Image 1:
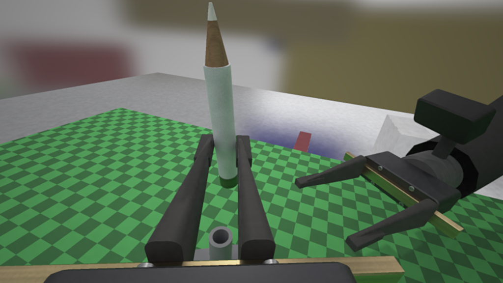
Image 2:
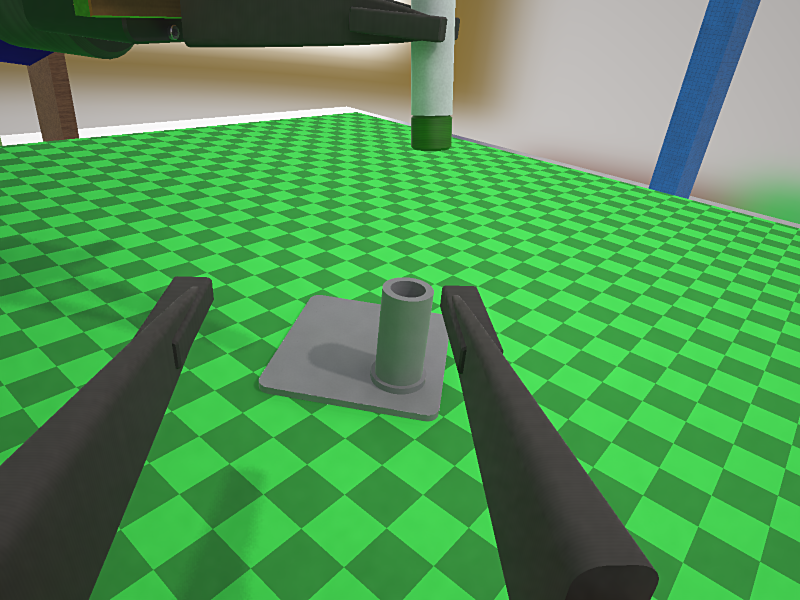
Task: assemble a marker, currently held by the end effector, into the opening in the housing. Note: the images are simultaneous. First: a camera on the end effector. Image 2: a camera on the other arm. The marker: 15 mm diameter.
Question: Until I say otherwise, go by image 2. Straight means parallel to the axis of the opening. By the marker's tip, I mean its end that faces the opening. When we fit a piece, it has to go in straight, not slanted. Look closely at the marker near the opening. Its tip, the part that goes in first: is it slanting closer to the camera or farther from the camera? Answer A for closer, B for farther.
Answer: A
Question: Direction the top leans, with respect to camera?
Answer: Away from the camera.
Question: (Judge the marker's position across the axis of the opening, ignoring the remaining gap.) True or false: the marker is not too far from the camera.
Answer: True
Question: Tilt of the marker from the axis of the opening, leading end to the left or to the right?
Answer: right
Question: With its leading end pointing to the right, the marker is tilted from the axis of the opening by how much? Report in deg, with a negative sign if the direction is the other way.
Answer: 6
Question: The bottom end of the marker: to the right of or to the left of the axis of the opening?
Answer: right
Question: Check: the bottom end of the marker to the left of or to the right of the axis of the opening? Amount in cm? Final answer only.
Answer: right, 0.2 cm
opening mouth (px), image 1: [220, 236]
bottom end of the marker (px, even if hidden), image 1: [229, 182]
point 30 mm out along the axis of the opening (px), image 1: [220, 214]
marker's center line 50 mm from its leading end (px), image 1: [224, 131]
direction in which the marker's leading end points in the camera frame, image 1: [0.01, 0.81, 0.59]
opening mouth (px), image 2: [408, 288]
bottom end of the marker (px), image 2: [431, 149]
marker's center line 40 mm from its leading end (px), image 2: [432, 29]
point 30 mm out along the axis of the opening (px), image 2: [415, 224]
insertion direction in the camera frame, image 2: [-0.10, 0.87, 0.48]
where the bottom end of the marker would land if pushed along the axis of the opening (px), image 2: [412, 297]
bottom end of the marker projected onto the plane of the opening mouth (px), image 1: [228, 232]
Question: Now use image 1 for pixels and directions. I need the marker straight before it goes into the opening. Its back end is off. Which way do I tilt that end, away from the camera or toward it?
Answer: Away from the camera.
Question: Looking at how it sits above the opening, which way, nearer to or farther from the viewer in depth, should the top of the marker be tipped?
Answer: Away from the viewer
